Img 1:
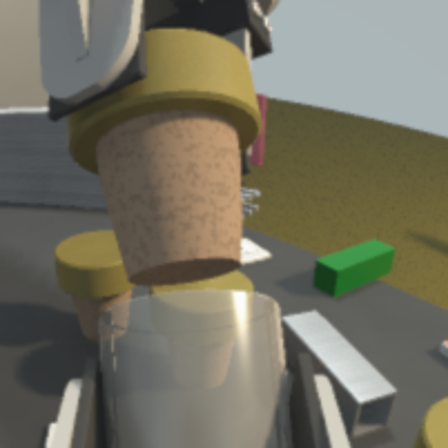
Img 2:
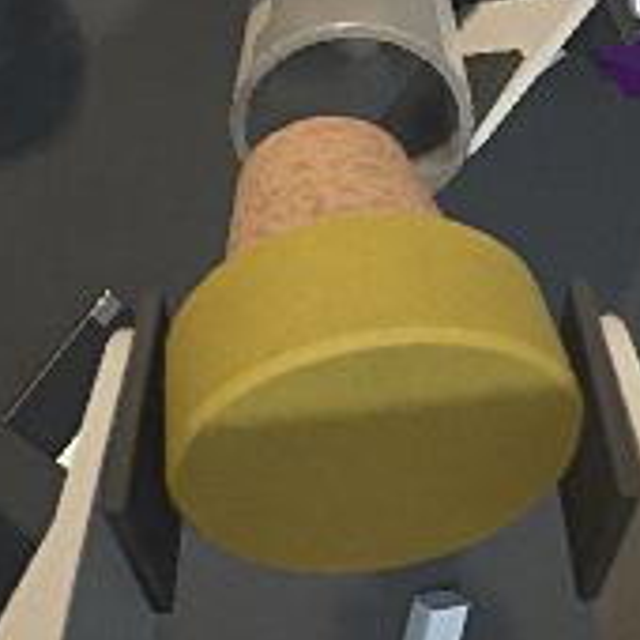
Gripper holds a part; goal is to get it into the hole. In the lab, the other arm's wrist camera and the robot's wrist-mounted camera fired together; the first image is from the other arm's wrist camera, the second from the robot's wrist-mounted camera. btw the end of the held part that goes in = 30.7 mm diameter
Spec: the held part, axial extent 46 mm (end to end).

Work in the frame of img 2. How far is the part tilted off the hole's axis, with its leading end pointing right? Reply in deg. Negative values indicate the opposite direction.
-8
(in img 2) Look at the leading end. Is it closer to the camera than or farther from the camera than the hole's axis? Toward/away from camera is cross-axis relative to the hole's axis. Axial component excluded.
farther
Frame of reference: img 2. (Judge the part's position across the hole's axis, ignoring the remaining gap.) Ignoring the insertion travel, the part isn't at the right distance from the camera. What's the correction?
Bring it closer to the camera.
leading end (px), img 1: [185, 273]
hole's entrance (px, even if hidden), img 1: [189, 314]
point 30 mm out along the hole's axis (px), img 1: [179, 177]
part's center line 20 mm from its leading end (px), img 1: [172, 183]
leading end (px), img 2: [325, 189]
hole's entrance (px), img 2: [352, 131]
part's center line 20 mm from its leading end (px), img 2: [345, 294]
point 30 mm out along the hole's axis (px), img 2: [354, 280]
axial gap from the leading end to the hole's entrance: 10.0 mm
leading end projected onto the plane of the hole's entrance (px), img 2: [326, 145]
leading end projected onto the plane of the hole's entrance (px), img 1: [188, 319]
